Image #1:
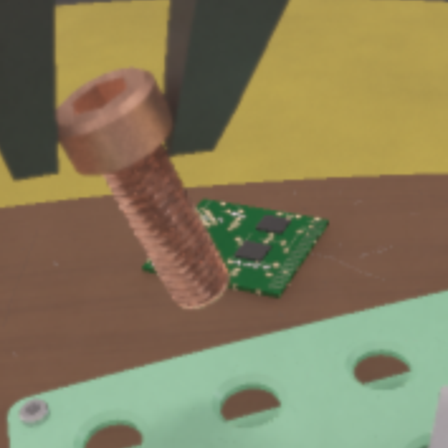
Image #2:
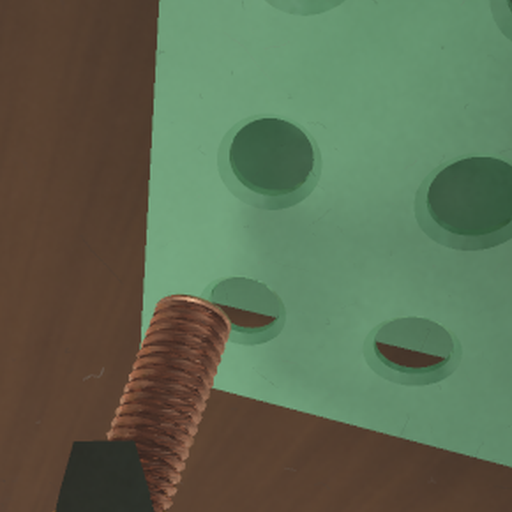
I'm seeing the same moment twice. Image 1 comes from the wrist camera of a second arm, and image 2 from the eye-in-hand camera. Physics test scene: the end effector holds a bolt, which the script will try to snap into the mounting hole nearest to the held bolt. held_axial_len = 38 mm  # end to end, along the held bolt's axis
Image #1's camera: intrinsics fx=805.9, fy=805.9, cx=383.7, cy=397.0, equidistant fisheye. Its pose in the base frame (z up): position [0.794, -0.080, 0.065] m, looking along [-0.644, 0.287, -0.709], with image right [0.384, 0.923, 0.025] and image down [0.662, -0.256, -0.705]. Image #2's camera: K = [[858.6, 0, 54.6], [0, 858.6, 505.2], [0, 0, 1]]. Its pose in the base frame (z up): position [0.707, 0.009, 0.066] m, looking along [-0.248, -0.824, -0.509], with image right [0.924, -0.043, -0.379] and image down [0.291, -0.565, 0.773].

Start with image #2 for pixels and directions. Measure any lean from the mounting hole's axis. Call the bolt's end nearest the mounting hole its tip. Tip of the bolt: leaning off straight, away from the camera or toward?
Toward
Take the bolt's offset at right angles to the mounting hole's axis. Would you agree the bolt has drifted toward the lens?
No
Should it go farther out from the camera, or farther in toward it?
Farther in toward the camera, 5.4 mm.
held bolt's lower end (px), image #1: [202, 288]
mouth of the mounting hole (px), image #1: [249, 399]
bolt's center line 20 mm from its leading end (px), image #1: [151, 194]
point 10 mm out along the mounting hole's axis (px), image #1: [244, 359]
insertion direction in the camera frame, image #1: [-0.03, 0.70, 0.71]
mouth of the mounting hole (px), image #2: [268, 164]
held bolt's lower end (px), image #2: [194, 316]
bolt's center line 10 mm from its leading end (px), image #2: [168, 386]
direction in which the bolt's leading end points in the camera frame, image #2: [0.34, -0.90, 0.26]
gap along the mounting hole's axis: 25.5 mm
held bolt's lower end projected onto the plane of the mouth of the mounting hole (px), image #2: [248, 194]
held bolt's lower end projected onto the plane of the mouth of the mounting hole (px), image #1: [220, 400]
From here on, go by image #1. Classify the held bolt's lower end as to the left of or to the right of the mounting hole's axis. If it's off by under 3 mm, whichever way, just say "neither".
left
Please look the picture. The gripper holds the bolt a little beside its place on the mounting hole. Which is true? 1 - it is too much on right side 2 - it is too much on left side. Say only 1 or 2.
2
